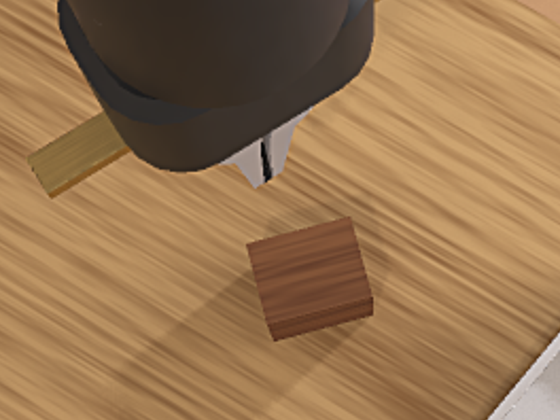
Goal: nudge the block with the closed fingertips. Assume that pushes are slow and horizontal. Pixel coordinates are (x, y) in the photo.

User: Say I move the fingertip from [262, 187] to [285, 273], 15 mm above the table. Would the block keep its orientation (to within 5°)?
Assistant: No

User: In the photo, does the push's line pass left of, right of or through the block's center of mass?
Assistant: Left of it

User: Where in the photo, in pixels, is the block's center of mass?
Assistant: [311, 280]

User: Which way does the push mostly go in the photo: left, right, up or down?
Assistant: down
